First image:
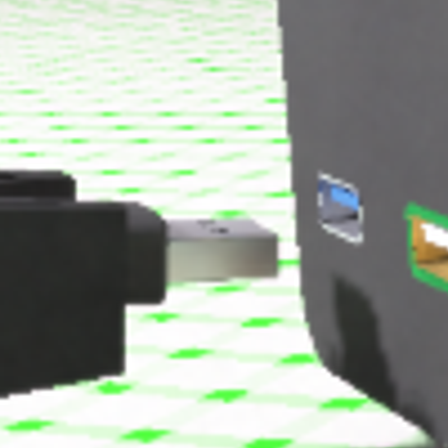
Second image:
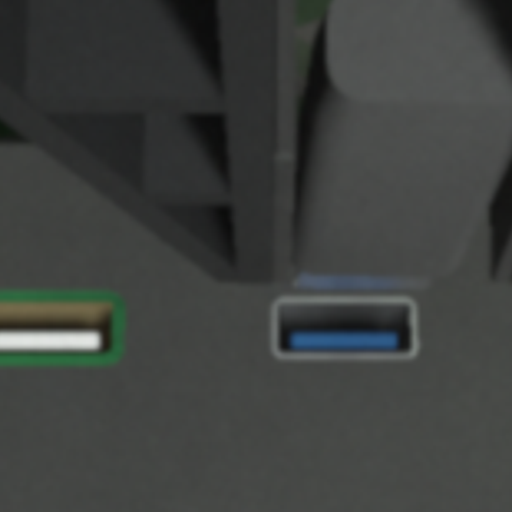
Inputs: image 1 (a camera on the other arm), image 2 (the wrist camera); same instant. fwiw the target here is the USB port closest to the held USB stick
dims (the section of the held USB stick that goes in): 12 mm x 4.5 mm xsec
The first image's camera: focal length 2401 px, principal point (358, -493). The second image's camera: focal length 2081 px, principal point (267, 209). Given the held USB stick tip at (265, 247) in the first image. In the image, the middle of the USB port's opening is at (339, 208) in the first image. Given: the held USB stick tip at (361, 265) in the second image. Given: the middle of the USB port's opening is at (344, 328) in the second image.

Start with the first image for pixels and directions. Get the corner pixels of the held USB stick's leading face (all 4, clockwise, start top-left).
(251, 216), (280, 234), (280, 279), (250, 259)

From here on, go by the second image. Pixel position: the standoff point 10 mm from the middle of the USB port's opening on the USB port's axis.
(348, 290)

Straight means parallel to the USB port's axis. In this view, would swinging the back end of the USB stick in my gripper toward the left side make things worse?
No

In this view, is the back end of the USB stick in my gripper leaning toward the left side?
No

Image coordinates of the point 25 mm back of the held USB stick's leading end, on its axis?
(389, 179)

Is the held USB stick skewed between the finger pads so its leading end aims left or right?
Left

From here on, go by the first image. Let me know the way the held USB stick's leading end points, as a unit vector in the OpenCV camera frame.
[0.95, 0.05, 0.29]

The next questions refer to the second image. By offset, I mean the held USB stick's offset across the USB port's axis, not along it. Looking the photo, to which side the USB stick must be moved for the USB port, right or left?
Left

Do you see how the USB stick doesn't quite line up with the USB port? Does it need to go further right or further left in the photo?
It needs to go further left.

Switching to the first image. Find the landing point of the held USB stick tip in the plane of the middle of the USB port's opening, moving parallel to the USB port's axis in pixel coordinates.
(337, 235)

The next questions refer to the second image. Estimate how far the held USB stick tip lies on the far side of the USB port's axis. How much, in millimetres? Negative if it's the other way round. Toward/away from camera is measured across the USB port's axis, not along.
3.2

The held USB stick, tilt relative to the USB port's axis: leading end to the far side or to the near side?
Far side

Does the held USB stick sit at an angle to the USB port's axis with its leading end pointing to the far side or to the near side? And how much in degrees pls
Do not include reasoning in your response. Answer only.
5° to the far side

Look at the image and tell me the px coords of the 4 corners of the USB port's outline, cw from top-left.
(276, 302), (411, 302), (412, 354), (277, 354)

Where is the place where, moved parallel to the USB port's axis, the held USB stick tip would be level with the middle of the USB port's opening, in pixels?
(357, 297)

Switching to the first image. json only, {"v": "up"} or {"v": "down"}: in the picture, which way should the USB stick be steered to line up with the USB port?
{"v": "up"}

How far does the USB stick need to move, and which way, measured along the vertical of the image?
2.8 mm toward the top

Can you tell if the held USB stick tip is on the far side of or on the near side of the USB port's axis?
Far side

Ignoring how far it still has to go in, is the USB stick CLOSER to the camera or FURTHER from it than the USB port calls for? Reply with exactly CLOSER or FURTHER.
FURTHER
